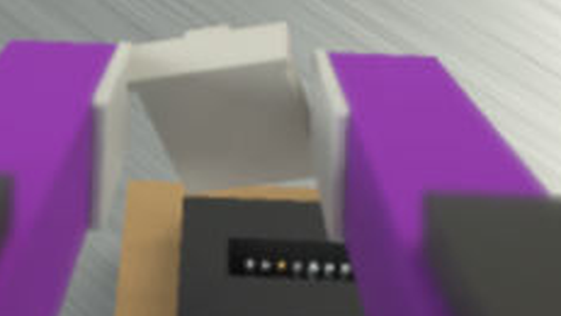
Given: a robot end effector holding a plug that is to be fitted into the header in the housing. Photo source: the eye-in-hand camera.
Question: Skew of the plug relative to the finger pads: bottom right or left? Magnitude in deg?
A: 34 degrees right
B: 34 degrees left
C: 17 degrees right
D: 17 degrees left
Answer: C

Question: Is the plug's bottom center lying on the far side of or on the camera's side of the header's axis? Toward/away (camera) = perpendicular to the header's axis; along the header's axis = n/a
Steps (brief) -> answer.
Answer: Bottom at (256, 170), header at (298, 259)
Gap along the axis ≈ 12.8 mm
Pushed straight in, it lands at (252, 228)
Its miss has a component of 25.1 px away from the camera
Scale that way ≈ 7.2 px/mm
Offset = 25.1 / 7.2 = 3.5 mm
Final answer: far side

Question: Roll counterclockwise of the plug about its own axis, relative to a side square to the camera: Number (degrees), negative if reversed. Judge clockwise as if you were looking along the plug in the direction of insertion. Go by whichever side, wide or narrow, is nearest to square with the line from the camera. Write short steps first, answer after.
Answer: Across its bottom, its midline runs from (189, 179) to (325, 161)
Square to the camera, that would run from (192, 200) to (319, 141)
So it's rolled about 20° clockwise
Final answer: -20

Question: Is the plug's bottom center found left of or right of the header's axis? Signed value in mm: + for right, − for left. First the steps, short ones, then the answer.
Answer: Bottom at (256, 170), header at (298, 259)
Gap along the axis ≈ 12.8 mm
Pushed straight in, it lands at (252, 228)
Its miss has a component of 48.3 px left
Scale that way ≈ 7.94 px/mm
Offset = 48.3 / 7.94 = 6.1 mm
Final answer: -6.1

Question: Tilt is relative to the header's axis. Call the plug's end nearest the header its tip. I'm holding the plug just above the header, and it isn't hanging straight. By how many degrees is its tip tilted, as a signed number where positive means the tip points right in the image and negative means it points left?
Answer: 17°
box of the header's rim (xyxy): [226, 237, 370, 282]
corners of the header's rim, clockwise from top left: (227, 237), (368, 243), (370, 282), (226, 276)
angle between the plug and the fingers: 52 degrees
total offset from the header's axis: 7.0 mm
